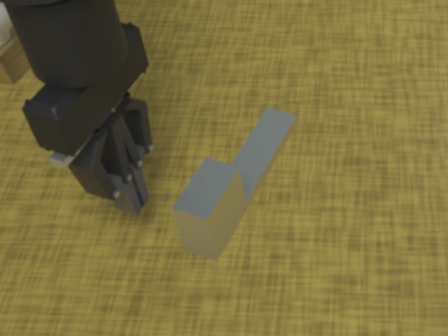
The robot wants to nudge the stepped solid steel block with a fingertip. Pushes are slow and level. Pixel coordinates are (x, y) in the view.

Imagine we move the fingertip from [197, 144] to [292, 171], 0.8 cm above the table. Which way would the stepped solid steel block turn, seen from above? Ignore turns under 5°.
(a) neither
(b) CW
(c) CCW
b
